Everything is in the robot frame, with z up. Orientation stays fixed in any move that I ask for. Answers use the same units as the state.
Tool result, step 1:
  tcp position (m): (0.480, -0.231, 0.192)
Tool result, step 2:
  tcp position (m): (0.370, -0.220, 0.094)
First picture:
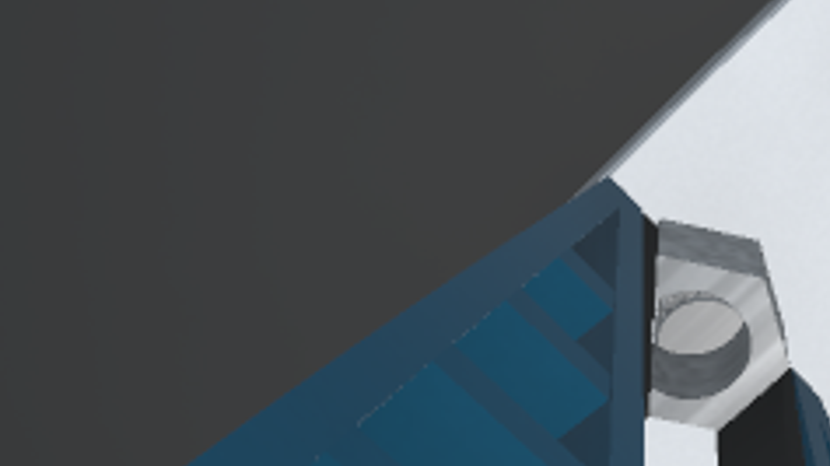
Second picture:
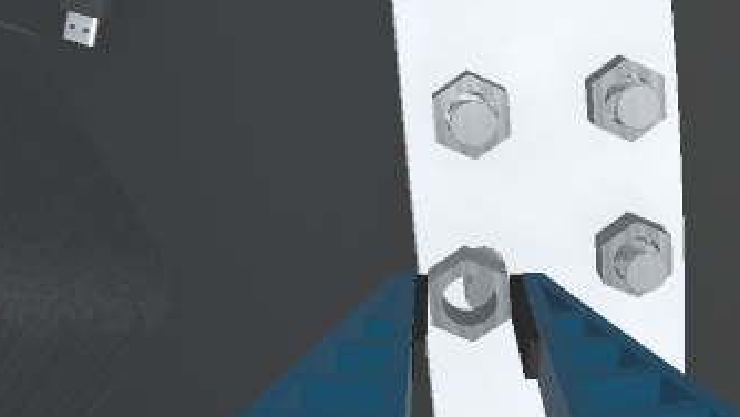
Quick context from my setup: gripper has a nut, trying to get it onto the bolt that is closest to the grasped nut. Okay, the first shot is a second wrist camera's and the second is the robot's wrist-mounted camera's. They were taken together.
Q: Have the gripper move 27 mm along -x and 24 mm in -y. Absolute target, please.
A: (0.343, -0.244, 0.094)
